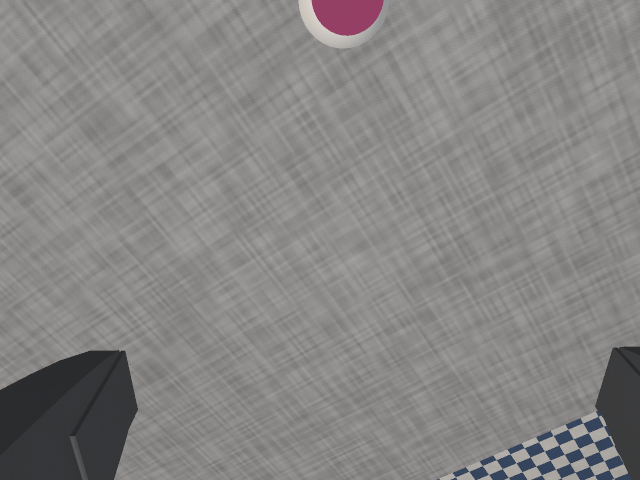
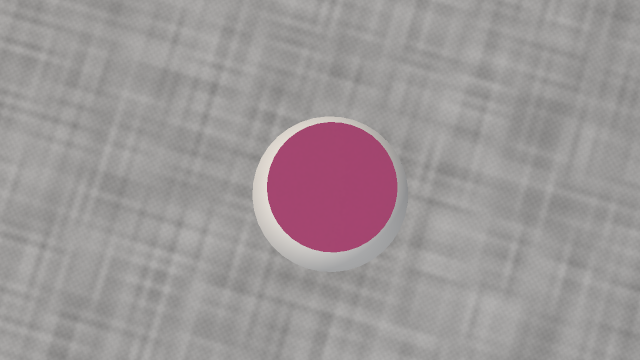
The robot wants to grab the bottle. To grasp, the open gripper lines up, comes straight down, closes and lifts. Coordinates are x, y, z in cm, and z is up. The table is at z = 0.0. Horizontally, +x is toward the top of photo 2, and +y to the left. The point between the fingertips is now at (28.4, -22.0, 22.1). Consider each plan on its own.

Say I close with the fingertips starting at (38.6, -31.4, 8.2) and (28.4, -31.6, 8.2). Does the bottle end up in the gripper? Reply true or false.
false

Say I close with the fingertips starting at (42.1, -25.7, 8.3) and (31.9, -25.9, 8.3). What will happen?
A finger catches its edge, and pushes it aside.

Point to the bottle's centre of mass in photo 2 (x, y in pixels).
(329, 197)

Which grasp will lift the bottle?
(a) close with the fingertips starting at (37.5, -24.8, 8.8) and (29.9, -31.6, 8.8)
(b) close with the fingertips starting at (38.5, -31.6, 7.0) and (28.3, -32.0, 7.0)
(a)

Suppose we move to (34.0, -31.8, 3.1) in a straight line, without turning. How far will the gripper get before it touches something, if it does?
About 19.6 cm

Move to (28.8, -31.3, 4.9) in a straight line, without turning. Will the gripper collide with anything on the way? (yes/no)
yes

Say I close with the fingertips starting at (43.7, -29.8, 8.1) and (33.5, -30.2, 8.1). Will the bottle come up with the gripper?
No

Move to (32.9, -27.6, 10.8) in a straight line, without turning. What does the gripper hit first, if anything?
Nothing

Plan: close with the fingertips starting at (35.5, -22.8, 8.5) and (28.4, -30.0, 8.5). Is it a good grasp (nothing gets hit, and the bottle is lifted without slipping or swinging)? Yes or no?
No

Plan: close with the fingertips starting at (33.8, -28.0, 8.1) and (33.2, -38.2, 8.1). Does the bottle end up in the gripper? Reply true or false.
false

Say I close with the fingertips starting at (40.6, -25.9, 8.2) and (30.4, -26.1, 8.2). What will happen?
A finger catches its edge, and pushes it aside.

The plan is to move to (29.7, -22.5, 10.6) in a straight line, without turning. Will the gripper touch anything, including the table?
No
